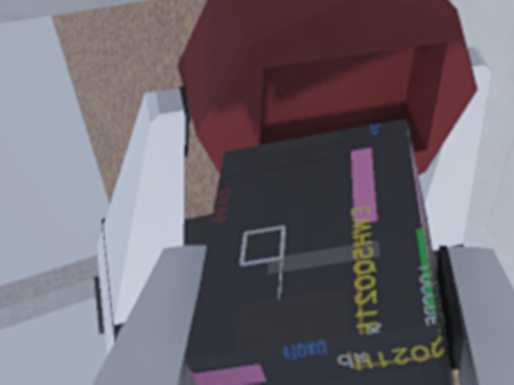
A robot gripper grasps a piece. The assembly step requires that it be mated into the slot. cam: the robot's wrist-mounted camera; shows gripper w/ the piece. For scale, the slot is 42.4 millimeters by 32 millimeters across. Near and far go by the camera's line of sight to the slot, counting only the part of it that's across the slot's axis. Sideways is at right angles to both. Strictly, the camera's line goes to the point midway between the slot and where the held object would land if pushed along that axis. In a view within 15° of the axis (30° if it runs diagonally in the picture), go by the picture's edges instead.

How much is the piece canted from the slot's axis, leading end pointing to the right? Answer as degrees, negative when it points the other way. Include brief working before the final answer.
Leading end at [328, 181]
30 mm back along its center line: [328, 312]
If it were straight, that would be at [387, 313]
The difference has a component of 51.8 px to the left
At about 6.24 px/mm, that's 51.8 / 6.24 = 8.3 mm
Its tail end leans asin(8.3 / 30) = 16° that way, so its leading end points to the right
Answer: 16
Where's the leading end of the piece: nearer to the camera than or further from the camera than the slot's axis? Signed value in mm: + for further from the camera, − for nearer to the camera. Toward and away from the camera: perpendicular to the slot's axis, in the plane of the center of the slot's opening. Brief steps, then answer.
Leading end at [328, 181], slot at [352, 112]
Gap along the axis ≈ 20.0 mm
Pushed straight in, it lands at [298, 115]
Its miss has a component of 22.4 px nearer to the camera
Scale that way ≈ 3.25 px/mm
Offset = 22.4 / 3.25 = 6.9 mm
Answer: -6.9
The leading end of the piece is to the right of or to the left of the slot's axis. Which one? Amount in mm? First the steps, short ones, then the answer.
Leading end at [328, 181], slot at [352, 112]
Gap along the axis ≈ 20.0 mm
Pushed straight in, it lands at [298, 115]
Its miss has a component of 49.8 px to the left
Scale that way ≈ 4.54 px/mm
Offset = 49.8 / 4.54 = 11.0 mm
Answer: left, 11.0 mm
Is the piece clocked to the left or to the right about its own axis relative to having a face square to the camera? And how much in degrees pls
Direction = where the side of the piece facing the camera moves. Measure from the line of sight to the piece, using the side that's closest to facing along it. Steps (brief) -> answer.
Across its leading end, its midline runs from [246, 195] to [411, 167]
Square to the camera, that would run from [243, 181] to [413, 181]
So it's rolled about 13° to the left
Answer: left, 13°
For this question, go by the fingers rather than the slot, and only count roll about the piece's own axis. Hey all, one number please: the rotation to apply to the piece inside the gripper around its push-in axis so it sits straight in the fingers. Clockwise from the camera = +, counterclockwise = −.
13°
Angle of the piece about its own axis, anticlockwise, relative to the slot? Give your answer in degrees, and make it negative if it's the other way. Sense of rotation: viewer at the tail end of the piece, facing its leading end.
17
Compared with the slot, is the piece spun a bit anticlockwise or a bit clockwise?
anticlockwise
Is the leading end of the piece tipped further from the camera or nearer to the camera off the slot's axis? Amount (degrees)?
further, 11°
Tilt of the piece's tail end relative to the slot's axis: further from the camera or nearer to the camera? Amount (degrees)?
nearer, 11°
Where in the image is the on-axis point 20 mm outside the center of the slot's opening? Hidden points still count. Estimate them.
[387, 176]
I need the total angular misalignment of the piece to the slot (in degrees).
19°
